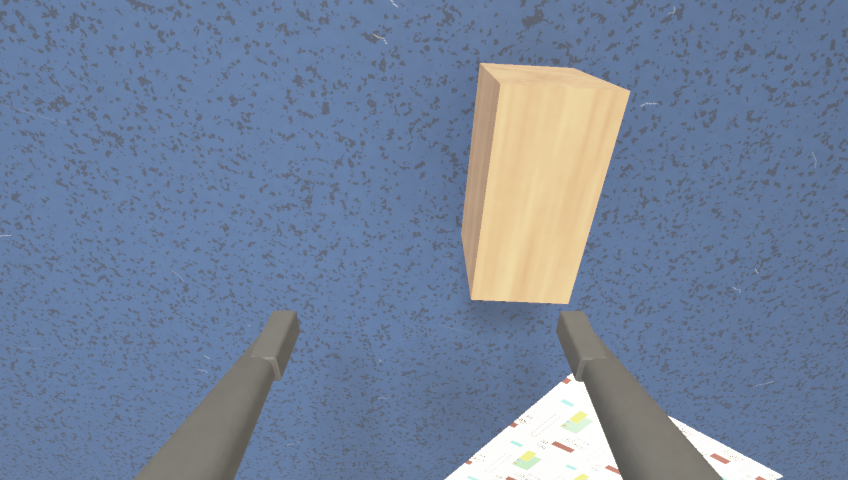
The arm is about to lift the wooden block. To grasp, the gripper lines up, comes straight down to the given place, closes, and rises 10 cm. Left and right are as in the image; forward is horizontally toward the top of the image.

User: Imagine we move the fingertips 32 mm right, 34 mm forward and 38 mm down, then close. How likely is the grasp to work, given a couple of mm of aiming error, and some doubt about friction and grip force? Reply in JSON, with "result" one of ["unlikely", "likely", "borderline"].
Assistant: {"result": "likely"}
